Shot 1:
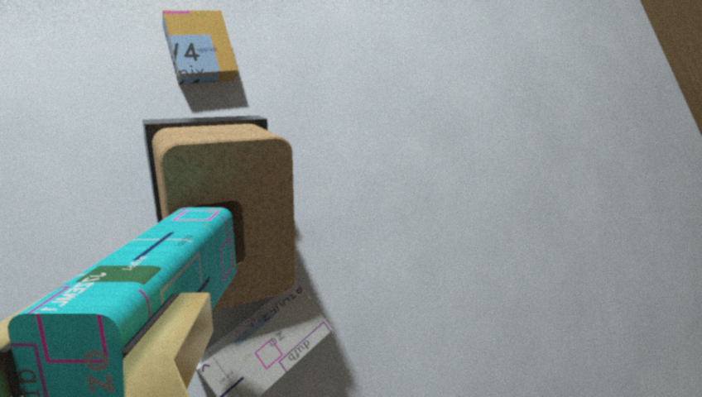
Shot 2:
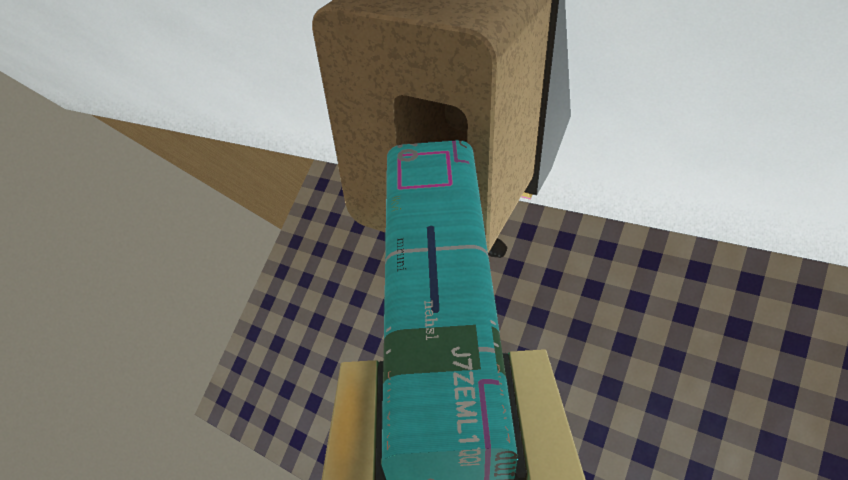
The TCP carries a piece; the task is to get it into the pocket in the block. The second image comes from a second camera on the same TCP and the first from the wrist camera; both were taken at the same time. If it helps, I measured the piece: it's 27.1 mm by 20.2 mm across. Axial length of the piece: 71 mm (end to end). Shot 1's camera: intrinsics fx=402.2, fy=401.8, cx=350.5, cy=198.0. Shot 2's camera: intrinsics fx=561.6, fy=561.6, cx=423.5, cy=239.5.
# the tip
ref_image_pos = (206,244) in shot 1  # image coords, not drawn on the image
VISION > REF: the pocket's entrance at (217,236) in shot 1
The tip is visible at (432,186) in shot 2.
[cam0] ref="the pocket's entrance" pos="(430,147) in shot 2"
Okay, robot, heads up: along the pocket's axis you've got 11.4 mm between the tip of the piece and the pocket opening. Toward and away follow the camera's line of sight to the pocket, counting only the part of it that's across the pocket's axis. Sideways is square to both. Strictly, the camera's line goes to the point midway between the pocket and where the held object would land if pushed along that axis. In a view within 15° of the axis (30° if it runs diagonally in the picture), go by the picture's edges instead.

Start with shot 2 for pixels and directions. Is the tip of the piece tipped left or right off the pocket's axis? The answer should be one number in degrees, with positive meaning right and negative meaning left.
-26

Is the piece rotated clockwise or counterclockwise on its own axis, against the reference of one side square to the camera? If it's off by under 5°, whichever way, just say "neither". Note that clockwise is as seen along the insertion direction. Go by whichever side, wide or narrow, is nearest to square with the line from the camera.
neither

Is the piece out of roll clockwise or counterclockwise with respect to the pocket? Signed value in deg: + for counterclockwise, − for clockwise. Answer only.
0

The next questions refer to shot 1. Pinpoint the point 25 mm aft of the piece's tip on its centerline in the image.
(176,273)

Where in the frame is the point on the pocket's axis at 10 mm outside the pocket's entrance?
(223,246)

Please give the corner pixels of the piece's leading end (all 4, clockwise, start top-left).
(173,207), (231,207), (237,279), (181,279)

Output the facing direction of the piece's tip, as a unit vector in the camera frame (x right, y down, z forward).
[0.00, -0.24, 0.97]

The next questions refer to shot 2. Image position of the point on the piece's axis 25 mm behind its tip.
(437,264)

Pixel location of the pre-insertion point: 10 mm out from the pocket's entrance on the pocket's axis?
(412,169)

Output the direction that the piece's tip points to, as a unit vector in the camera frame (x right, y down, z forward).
[-0.03, -0.74, 0.67]

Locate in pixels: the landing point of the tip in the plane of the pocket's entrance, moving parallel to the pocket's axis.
(451,161)

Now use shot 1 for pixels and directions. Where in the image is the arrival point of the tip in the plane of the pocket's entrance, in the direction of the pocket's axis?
(200,233)

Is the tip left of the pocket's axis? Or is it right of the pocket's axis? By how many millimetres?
4.8 mm left

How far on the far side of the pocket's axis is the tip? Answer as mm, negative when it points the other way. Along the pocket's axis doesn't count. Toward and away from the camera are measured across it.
-4.4
